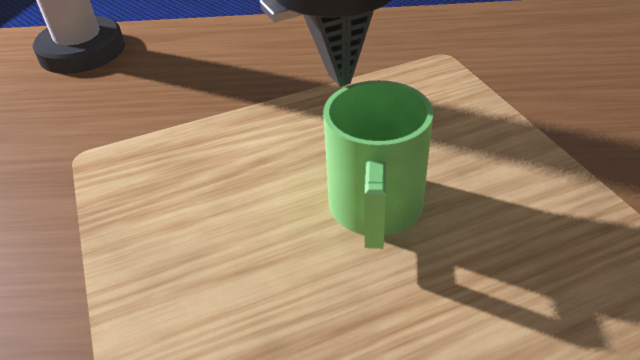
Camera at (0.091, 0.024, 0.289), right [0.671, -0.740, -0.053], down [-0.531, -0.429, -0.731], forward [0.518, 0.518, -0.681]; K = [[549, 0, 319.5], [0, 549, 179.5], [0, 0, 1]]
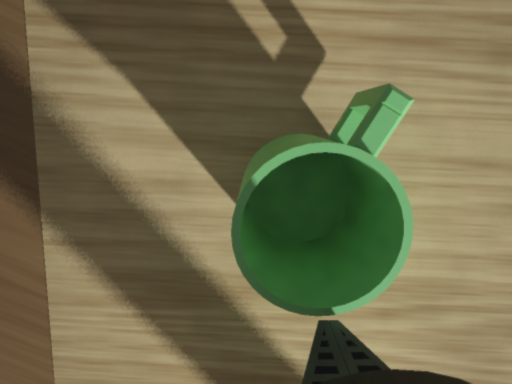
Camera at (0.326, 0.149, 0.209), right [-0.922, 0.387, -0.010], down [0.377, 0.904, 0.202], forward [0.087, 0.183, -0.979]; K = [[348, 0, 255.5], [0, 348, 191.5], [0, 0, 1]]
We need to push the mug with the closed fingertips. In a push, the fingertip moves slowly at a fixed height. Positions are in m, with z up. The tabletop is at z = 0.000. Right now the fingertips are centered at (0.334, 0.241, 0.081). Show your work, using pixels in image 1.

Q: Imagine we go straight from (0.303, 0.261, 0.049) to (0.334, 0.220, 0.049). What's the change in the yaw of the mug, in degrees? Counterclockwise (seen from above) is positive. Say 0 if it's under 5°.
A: Center of mass: (376, 170)
Path: (291, 126) to (363, 127)
Looking along the push, its line passes 0.031 m left of the center of mass.
Pushing on the left turns it clockwise.
Answer: -35
